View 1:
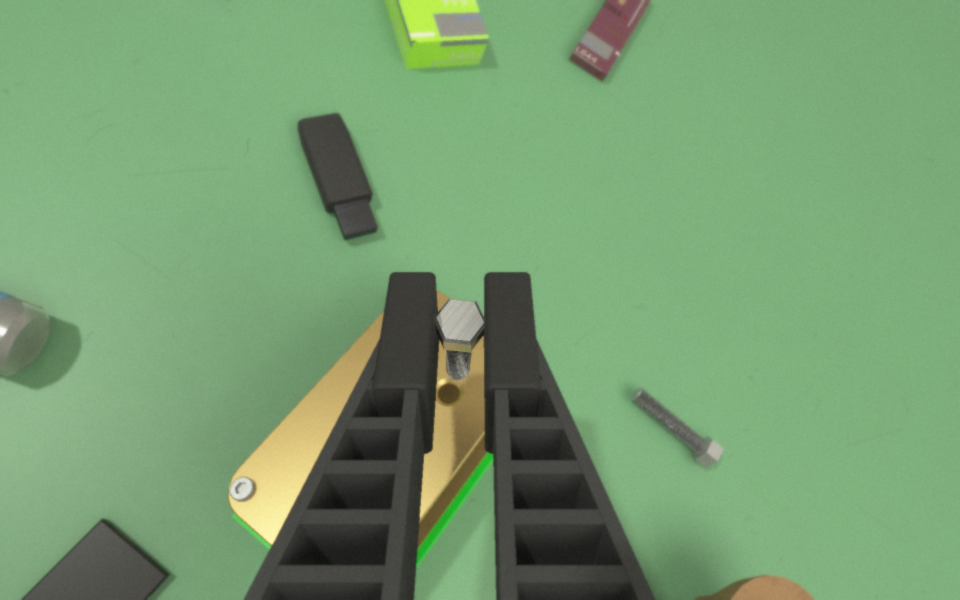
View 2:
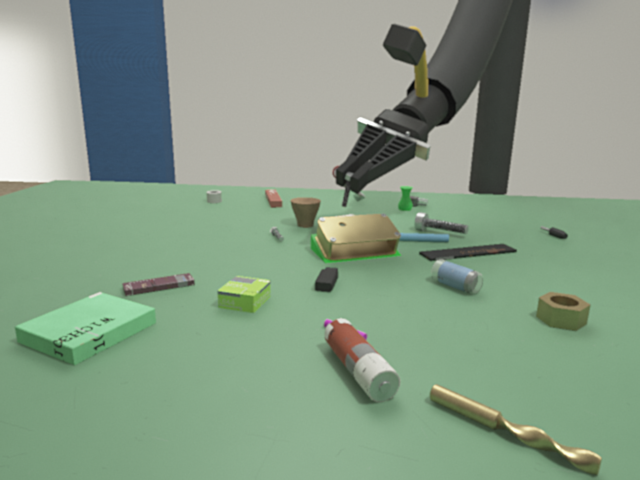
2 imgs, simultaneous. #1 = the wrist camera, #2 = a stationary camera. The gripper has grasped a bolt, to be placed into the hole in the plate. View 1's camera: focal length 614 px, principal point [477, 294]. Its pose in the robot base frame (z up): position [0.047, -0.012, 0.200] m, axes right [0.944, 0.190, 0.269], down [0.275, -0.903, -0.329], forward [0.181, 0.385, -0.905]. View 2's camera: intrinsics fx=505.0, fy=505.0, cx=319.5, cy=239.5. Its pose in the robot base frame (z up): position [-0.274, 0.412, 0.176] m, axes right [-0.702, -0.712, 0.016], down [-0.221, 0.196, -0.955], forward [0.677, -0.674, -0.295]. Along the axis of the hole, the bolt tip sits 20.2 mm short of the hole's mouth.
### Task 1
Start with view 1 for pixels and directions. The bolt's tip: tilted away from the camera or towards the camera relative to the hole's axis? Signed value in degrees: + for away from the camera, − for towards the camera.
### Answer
9.4
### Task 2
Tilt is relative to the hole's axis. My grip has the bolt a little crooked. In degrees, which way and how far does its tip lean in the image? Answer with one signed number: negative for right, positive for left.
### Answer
1.5°
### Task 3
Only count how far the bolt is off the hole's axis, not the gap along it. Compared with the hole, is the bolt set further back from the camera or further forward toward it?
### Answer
Further forward
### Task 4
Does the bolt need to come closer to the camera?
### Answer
No.
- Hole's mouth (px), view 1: [448, 391]
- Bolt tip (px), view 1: [457, 369]
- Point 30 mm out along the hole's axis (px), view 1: [443, 343]
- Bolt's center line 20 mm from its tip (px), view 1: [459, 345]
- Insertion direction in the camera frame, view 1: [0.00, 0.52, 0.85]
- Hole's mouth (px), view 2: [342, 224]
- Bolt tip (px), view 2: [343, 206]
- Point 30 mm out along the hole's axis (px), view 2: [346, 200]
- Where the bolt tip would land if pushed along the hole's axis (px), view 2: [341, 222]
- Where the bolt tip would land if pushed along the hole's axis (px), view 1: [459, 399]
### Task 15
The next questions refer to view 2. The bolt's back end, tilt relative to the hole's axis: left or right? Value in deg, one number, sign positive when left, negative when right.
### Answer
-2.4
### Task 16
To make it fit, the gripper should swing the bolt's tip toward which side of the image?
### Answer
Right
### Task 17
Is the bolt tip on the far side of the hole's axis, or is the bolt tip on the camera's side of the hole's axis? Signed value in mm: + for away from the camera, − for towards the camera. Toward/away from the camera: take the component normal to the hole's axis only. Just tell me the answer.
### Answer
3.6
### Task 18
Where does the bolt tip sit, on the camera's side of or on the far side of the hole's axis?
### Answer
Far side
